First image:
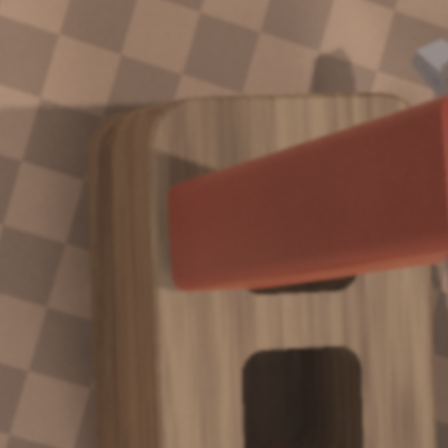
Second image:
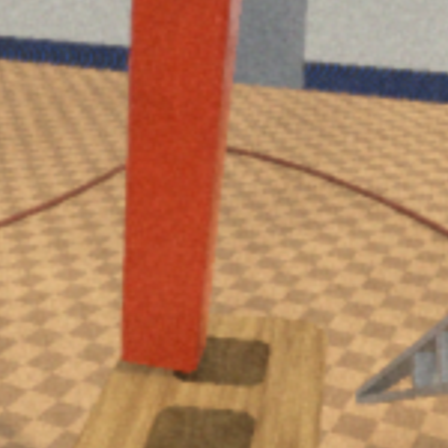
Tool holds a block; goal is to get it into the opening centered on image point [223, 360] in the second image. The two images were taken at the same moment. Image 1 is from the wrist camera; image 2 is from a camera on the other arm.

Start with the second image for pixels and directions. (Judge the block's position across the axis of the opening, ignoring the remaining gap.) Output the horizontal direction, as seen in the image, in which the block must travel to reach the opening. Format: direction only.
right

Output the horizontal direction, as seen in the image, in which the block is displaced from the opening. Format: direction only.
left

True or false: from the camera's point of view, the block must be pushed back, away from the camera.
False

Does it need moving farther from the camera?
No.

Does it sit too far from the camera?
Yes.

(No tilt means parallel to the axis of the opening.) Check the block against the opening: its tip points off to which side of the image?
Left

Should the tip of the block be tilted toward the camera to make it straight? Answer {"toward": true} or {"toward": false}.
{"toward": false}
